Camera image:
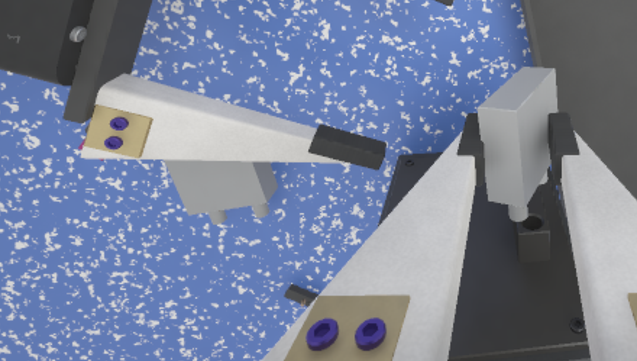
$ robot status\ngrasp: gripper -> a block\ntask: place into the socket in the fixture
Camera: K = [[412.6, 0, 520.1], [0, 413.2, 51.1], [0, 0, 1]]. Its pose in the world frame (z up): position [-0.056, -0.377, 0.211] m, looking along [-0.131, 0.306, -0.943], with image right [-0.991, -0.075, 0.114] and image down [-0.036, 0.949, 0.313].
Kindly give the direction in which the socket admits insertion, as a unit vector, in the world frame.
[-0.07, 1.00, 0.00]
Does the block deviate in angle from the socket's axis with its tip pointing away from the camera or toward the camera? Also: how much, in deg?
Toward, 2°
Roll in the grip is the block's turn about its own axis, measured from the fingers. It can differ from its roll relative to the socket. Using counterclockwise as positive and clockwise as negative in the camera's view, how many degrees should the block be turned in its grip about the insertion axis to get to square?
+22°
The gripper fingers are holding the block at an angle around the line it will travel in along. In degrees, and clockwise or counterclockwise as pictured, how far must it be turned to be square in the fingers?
22 degrees, counterclockwise
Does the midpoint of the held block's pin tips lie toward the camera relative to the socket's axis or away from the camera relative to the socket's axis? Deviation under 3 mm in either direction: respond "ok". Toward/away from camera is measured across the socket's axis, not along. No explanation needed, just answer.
Toward
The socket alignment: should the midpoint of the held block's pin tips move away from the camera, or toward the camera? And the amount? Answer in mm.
Away, 8.5 mm
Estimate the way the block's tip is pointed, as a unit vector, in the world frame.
[-0.15, 0.99, 0.04]
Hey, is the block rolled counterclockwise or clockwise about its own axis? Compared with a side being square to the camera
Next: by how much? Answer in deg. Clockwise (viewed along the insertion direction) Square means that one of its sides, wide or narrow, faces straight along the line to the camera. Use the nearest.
Clockwise, 24°
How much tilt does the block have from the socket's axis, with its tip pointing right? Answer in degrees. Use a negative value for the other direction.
5
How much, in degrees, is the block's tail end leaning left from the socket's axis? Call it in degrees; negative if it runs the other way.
5
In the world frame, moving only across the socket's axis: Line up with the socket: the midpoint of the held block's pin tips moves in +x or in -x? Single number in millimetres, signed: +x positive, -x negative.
-0.6
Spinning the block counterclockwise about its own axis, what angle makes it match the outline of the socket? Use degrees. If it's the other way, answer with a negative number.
28
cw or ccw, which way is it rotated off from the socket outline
cw
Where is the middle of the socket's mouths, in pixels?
(528, 202)
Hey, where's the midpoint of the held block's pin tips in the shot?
(529, 197)
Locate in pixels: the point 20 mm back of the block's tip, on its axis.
(525, 152)
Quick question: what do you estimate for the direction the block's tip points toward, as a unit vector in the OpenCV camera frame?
[0.08, 0.95, 0.29]
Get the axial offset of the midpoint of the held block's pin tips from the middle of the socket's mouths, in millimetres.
8.8 mm
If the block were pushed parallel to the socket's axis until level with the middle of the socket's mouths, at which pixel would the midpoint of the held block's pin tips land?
(529, 216)
